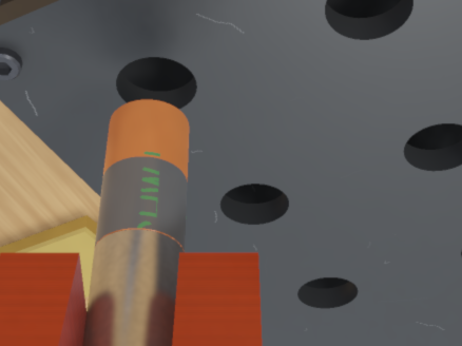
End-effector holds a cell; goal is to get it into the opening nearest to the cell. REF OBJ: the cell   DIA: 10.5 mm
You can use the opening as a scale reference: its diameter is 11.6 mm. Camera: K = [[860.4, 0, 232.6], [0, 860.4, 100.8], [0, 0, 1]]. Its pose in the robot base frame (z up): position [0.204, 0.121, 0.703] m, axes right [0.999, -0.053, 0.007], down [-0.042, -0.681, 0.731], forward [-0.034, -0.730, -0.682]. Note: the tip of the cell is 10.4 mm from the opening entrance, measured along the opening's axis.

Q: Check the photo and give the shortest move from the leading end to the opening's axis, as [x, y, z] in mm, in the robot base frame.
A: [0.0, -3.4, 0.0]
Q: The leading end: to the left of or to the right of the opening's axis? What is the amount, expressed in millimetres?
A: 0.6 mm left
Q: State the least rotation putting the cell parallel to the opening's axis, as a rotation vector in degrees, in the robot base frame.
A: [0, 0, 0]
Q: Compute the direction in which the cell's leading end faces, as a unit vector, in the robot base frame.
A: [0.00, 0.00, -1.00]
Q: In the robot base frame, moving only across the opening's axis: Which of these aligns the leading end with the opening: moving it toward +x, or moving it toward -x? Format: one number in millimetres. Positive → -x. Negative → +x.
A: 0.0
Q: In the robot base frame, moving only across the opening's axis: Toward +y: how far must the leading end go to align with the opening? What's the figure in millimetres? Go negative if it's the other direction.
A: -3.4
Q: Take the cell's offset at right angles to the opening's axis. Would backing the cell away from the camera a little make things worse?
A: No
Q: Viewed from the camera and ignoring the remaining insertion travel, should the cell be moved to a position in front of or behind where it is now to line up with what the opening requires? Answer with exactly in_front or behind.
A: behind
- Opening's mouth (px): x=156, y=86
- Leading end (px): x=149, y=124
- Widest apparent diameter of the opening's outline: 81 px
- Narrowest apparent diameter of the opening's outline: 56 px
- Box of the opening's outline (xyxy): [116, 57, 196, 113]
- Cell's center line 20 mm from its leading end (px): x=139, y=253
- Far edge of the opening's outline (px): x=154, y=113
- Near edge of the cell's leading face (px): x=151, y=98
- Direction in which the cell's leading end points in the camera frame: [-0.01, -0.73, 0.68]
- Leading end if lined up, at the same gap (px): x=152, y=141
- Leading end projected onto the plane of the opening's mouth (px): x=153, y=69
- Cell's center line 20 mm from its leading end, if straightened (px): x=139, y=253
